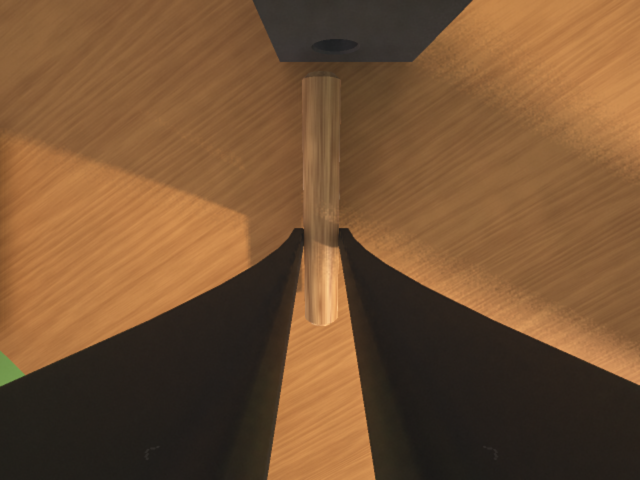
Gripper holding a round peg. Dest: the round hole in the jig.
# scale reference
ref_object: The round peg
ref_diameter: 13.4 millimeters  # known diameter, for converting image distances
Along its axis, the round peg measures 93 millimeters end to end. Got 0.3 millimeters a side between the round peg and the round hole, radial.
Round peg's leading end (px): [321, 74]
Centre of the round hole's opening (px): [335, 47]
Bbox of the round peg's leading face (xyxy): [307, 71, 335, 77]
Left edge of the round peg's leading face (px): [307, 74]
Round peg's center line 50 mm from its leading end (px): [321, 218]
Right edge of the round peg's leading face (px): [335, 74]
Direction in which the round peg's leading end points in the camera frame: [0.00, -0.97, -0.24]
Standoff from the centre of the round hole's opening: 0.7 cm
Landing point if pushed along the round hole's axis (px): [321, 51]
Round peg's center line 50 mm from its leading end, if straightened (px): [321, 218]
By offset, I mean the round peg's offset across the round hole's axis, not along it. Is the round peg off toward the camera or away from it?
away
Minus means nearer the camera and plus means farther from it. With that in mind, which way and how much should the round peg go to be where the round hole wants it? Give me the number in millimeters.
-4 mm
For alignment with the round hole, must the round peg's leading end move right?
Yes
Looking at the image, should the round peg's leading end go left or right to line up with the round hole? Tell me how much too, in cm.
Right, 0.5 cm
